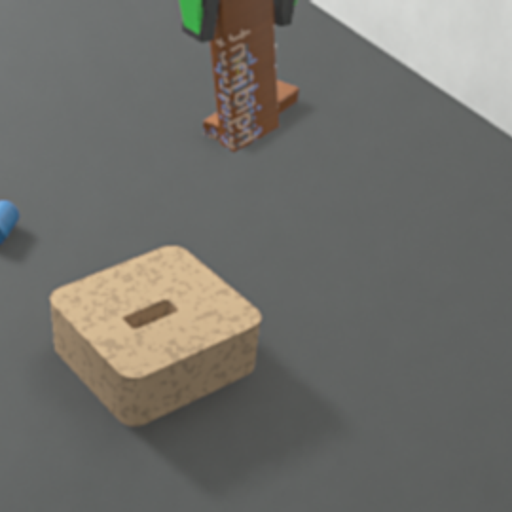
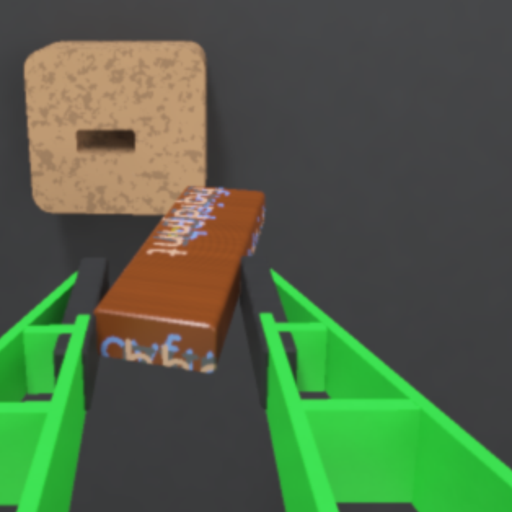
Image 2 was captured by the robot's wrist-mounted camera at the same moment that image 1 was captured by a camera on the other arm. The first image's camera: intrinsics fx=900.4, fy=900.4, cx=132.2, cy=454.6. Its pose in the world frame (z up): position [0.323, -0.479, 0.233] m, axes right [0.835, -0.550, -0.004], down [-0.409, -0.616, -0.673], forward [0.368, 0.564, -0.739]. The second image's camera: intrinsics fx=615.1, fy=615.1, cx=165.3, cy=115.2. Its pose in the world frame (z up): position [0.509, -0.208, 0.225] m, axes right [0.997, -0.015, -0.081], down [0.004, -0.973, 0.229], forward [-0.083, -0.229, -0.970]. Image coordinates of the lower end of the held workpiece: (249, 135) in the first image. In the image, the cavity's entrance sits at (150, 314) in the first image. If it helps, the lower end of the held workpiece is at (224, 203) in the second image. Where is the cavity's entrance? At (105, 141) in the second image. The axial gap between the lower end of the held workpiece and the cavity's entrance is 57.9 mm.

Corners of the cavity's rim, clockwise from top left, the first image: (120, 317), (166, 298), (180, 310), (133, 330)
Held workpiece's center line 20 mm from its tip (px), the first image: (245, 80)
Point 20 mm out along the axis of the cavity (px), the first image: (151, 269)
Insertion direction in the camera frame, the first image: [0.00, 0.67, 0.74]
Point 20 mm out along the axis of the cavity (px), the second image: (94, 159)
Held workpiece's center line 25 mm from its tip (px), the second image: (202, 245)
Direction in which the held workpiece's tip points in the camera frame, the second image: [0.27, -0.21, 0.94]
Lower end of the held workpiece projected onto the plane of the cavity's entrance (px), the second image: (222, 140)
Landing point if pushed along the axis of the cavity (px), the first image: (235, 276)
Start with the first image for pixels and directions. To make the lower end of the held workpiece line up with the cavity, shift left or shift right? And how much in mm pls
31 mm left
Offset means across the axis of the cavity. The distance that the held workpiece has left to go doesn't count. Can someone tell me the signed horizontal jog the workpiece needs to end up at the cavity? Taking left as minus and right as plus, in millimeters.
-31 mm
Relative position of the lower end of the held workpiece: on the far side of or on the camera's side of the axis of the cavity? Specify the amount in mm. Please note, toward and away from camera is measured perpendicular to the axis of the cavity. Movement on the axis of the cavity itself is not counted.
25 mm to the far side
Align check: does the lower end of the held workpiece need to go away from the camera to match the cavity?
No
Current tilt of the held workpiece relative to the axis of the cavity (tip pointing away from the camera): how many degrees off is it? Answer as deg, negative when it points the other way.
6
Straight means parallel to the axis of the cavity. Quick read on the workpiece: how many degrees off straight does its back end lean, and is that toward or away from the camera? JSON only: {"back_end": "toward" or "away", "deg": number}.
{"back_end": "toward", "deg": 6}
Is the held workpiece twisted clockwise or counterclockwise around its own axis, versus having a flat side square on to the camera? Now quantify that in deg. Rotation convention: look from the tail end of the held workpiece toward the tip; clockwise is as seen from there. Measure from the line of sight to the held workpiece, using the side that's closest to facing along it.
36 degrees counterclockwise
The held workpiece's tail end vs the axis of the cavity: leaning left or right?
Left
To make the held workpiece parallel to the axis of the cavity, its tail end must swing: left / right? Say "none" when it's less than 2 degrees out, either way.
Right
